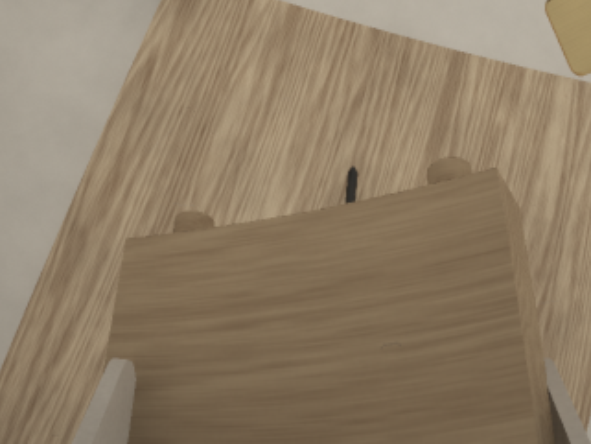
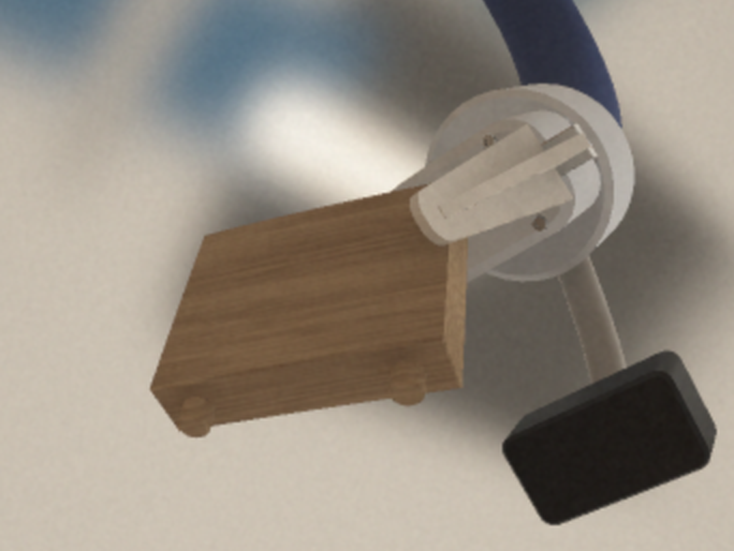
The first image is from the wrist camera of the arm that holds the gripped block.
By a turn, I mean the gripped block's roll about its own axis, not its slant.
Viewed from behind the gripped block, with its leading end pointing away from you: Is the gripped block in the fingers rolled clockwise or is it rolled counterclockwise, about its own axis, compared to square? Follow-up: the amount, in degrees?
counterclockwise, 24°
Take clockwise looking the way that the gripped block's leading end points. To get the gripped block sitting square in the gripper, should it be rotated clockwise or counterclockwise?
clockwise
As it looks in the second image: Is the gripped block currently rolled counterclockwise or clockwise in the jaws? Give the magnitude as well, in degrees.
clockwise, 24°
